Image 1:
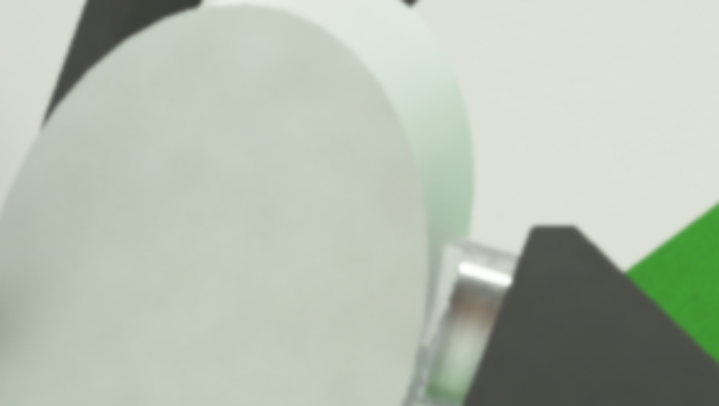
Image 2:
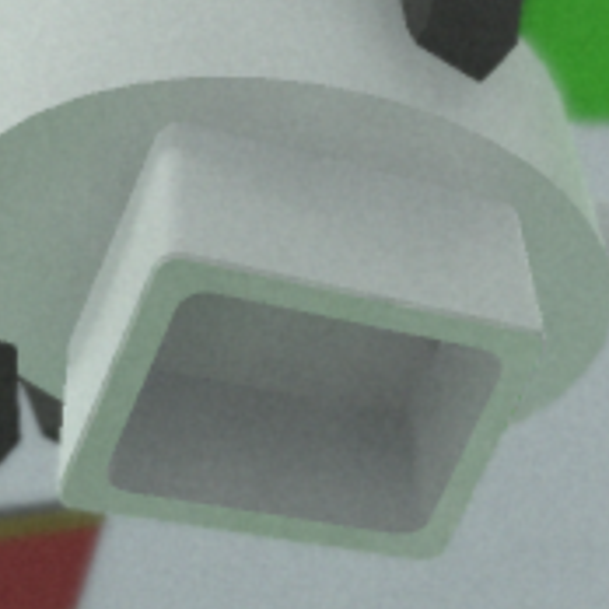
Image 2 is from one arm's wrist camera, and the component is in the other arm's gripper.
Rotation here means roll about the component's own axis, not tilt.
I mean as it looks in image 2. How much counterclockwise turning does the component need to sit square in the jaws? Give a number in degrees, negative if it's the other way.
-16.6
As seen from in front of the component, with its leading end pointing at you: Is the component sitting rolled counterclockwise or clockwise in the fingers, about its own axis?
Counterclockwise
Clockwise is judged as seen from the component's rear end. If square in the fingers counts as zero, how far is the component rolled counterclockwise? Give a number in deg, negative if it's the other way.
-16.6
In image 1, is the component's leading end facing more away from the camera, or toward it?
Away
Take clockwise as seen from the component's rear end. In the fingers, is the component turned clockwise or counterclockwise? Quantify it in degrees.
16.6° clockwise
